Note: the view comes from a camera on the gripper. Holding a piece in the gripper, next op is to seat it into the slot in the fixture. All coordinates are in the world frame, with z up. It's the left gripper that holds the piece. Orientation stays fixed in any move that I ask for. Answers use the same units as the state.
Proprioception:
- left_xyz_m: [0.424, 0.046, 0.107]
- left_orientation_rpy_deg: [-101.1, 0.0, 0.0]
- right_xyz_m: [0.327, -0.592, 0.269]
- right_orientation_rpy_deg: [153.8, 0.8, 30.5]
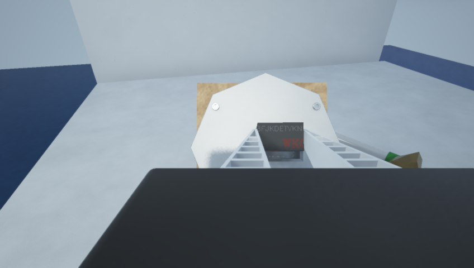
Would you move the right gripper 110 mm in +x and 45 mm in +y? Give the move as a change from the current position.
[0.110, 0.045, 0.000]
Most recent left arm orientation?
[-101.1, 0.0, 0.0]
